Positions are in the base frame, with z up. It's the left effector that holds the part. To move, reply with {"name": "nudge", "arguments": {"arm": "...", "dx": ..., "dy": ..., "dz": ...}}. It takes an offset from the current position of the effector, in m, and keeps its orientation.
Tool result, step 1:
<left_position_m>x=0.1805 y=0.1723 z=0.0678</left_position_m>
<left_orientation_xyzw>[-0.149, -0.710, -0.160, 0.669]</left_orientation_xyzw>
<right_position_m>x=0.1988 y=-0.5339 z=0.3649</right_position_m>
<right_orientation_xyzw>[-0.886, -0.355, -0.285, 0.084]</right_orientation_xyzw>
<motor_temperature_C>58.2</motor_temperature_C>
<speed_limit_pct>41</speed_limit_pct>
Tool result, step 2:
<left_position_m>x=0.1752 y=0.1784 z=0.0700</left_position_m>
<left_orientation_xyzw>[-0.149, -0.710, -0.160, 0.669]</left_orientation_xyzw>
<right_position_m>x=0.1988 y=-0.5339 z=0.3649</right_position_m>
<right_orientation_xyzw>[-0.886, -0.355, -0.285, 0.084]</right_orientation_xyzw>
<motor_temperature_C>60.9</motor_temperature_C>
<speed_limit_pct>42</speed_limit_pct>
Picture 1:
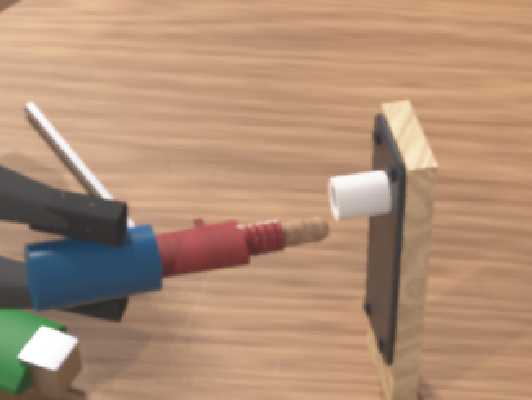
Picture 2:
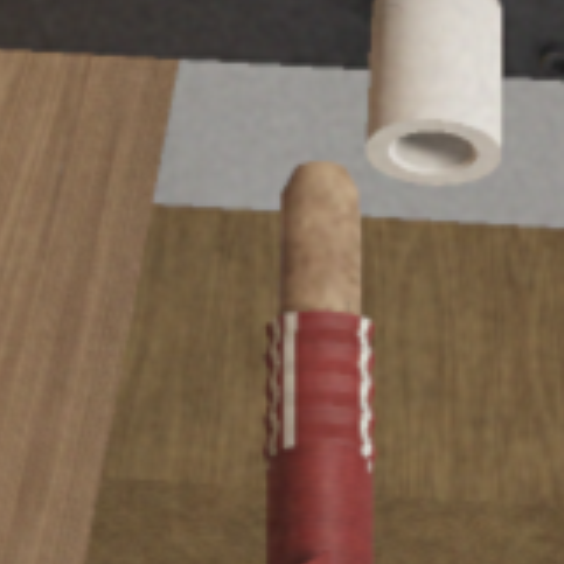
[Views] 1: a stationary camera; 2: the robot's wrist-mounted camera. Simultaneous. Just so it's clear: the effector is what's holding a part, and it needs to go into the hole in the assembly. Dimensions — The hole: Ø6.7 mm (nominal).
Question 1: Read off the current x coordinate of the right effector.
0.1988

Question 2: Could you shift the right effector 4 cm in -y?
{"name": "nudge", "arguments": {"arm": "right", "dx": 0.0000, "dy": -0.0400, "dz": 0.0000}}
